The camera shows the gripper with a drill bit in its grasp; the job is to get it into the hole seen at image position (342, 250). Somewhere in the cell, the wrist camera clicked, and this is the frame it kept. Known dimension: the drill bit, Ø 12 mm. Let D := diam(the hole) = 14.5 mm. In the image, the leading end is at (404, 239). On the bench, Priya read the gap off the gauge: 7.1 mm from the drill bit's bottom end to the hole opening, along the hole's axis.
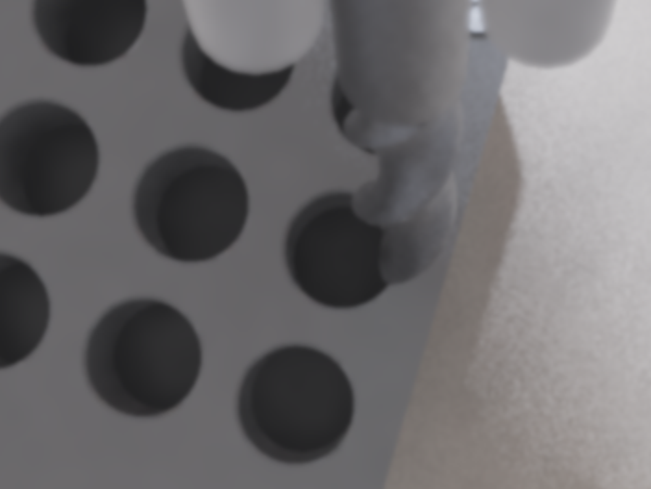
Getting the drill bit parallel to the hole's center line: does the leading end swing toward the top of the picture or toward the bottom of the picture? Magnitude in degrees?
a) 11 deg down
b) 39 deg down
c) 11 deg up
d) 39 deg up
c
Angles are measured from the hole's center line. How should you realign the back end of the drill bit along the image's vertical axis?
Tilt it down
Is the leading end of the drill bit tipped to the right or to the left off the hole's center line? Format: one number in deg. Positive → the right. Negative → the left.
1
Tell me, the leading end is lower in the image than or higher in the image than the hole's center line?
Higher
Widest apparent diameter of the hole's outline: 116 px
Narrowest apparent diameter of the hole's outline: 114 px
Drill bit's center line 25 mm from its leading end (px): (404, 185)
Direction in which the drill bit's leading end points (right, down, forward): [0.02, 0.34, 0.94]
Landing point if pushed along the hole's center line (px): (403, 241)
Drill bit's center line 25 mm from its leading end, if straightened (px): (408, 228)
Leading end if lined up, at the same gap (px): (342, 247)
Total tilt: 11 deg
